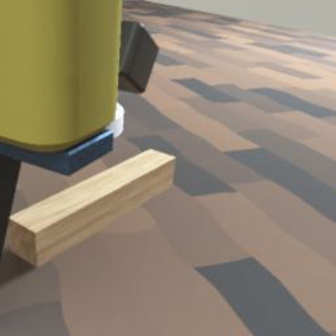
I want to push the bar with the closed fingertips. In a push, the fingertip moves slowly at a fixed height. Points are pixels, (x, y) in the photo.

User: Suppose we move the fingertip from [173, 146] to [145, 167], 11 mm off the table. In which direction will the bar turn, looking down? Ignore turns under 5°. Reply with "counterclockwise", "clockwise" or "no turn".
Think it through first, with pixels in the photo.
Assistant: In the photo, it goes mostly left.
The center of mass is at [102, 199].
The push's line passes through the center of mass.
Pushing left, through the center of mass, slides it with almost no turn.
Answer: no turn
